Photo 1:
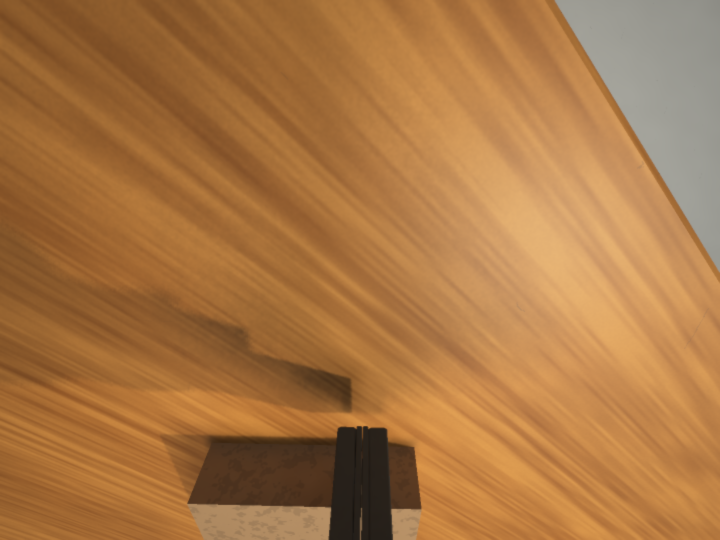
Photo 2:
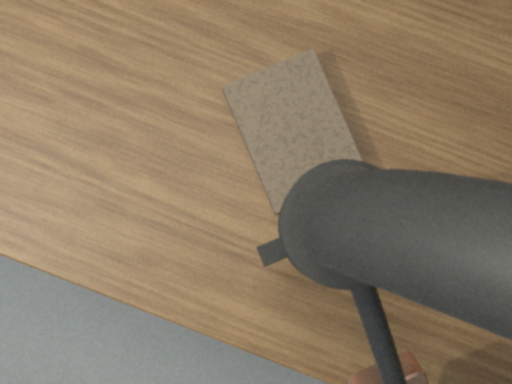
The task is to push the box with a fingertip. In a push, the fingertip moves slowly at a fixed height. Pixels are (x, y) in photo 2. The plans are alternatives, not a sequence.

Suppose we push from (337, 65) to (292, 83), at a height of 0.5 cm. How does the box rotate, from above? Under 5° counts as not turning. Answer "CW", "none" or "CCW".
CCW

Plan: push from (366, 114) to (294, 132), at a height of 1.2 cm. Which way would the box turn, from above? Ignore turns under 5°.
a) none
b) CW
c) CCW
a

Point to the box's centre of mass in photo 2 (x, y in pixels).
(293, 132)

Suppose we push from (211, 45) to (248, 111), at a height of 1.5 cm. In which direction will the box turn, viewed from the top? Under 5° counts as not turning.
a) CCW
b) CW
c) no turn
a

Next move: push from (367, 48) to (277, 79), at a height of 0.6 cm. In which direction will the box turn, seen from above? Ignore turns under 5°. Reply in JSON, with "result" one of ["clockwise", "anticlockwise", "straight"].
{"result": "anticlockwise"}

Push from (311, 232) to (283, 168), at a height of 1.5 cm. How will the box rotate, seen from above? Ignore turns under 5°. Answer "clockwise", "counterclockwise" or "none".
clockwise

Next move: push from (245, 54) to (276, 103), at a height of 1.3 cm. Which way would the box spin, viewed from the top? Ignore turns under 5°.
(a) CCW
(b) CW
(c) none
c

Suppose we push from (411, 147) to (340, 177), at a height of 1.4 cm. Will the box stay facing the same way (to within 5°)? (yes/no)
no

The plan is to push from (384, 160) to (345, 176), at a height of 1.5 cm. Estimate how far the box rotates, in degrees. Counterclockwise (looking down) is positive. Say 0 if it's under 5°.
-15

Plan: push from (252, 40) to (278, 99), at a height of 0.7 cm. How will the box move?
It slides along with almost no turn.

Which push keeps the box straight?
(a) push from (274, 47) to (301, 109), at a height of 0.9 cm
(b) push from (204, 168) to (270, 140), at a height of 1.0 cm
(b)

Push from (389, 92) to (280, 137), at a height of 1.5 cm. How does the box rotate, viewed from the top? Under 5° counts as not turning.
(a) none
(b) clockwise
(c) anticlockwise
a

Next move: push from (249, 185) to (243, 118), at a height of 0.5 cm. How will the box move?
It slides, and turns clockwise by about 10° (seen from above).

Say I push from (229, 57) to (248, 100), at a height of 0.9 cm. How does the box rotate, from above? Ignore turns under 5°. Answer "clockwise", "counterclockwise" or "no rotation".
counterclockwise
